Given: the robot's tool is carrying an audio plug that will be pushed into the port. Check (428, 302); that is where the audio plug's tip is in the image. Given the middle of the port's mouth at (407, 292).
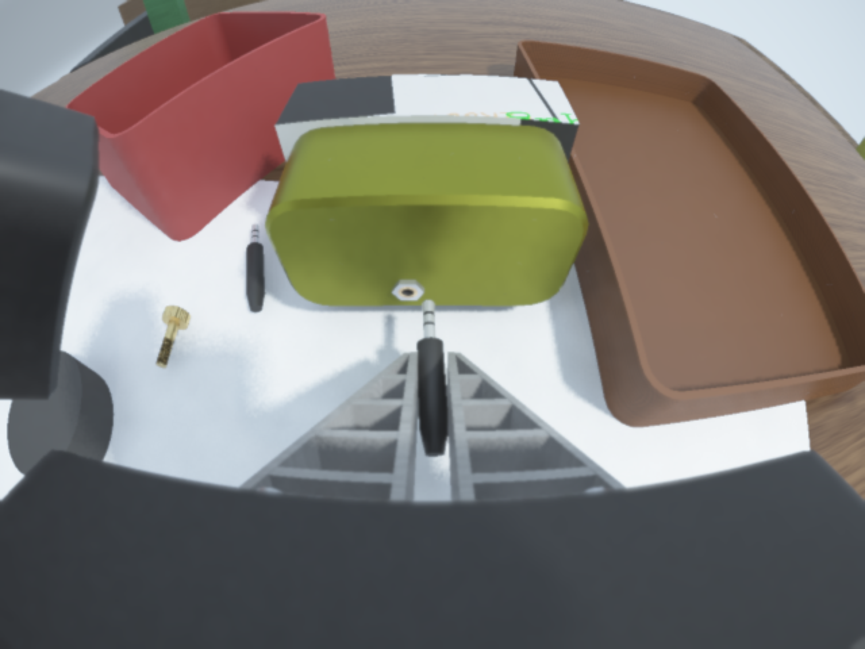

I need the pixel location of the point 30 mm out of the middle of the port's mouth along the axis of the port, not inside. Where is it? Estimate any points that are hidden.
(404, 383)
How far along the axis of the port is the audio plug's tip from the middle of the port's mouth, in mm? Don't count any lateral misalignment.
4.6 mm
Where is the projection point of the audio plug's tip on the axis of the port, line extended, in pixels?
(407, 305)
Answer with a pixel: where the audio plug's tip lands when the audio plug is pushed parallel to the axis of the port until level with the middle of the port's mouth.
(428, 289)
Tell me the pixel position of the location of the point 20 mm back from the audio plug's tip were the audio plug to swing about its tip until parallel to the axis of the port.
(427, 363)
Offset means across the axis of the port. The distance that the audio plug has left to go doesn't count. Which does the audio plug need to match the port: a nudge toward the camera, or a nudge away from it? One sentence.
It needs a nudge away from the camera.
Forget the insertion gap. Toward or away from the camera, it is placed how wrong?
Too much toward the camera
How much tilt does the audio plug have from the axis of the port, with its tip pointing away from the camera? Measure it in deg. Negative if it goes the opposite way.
1
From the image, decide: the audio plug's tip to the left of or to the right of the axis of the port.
right
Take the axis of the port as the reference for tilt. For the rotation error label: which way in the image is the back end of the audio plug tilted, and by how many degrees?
Right, 2°
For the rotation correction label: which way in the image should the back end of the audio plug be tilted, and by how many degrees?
Left, 2°
